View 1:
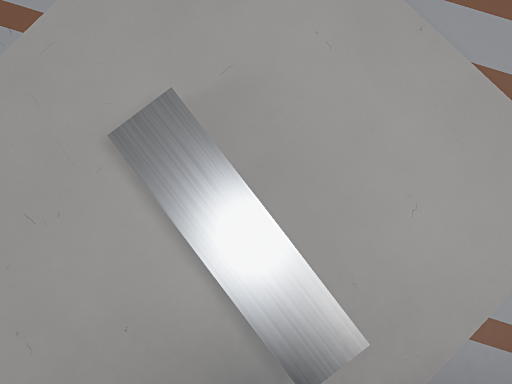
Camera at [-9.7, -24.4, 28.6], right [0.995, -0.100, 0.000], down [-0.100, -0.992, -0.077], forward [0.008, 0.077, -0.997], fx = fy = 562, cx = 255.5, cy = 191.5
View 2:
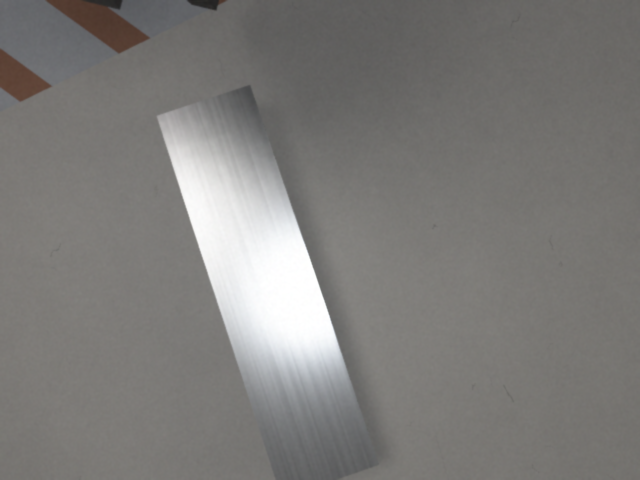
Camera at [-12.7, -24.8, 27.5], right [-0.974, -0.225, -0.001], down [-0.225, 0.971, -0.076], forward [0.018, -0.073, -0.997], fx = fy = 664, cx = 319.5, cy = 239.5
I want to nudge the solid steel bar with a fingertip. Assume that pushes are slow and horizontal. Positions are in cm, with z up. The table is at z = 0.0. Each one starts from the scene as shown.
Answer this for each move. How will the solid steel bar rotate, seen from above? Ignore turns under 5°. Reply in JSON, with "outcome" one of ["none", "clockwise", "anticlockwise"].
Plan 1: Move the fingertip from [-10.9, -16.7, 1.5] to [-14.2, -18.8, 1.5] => {"outcome": "anticlockwise"}
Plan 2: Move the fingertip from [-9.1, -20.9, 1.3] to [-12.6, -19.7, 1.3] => {"outcome": "anticlockwise"}
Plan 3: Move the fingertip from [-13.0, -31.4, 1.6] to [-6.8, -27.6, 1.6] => {"outcome": "anticlockwise"}
